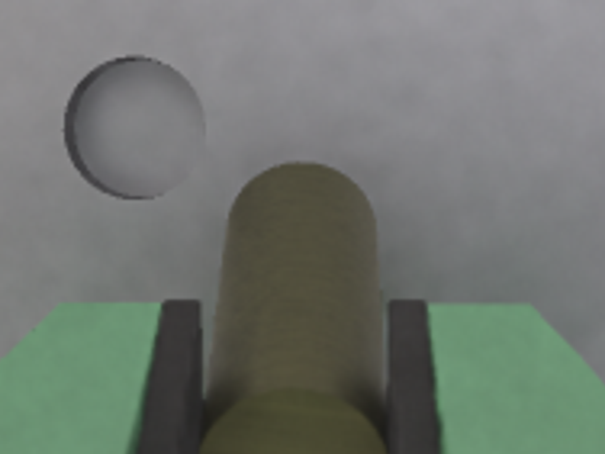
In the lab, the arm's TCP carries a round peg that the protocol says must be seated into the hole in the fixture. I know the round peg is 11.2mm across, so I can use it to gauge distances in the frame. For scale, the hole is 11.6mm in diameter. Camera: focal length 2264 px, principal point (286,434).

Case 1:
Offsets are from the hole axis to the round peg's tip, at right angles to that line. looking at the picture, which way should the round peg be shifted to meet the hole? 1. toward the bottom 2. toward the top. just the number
2
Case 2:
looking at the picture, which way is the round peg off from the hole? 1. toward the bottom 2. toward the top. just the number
1
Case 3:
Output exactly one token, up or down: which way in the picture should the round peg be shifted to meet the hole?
up
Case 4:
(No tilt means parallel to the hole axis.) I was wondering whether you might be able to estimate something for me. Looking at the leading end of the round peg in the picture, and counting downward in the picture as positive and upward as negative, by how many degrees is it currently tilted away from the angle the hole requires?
-17°
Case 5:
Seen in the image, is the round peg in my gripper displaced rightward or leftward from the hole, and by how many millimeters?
Rightward, 13.6 mm
